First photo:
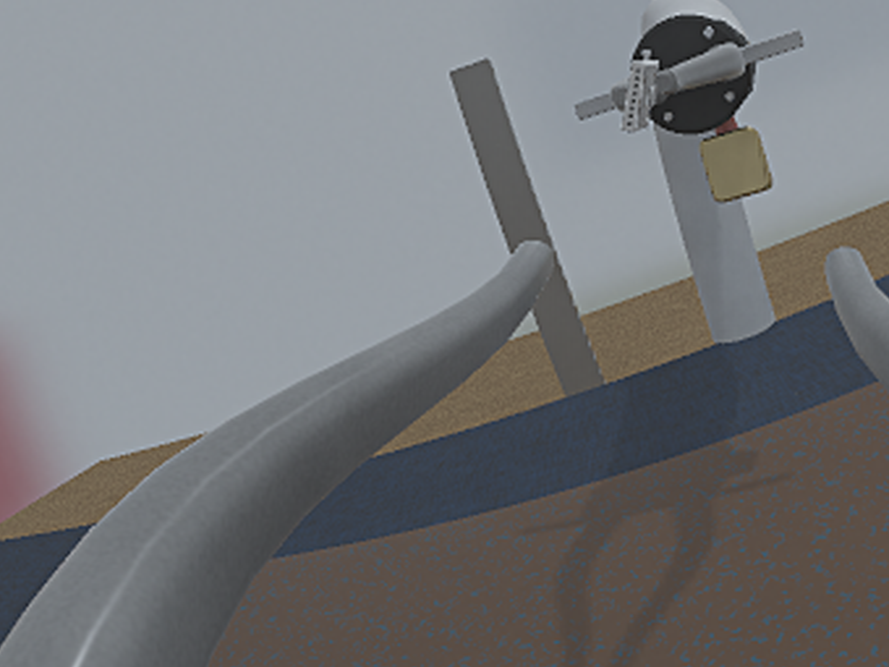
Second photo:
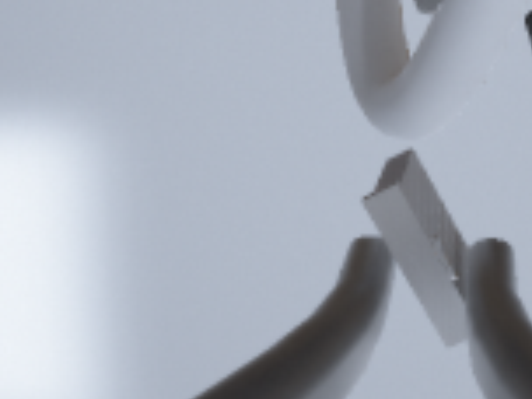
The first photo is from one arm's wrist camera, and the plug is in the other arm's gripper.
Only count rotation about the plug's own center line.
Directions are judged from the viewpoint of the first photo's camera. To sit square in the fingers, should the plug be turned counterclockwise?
Yes

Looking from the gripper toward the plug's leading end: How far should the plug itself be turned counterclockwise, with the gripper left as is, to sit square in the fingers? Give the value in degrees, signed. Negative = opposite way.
-29

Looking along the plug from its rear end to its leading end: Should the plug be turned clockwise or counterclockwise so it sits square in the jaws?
Clockwise
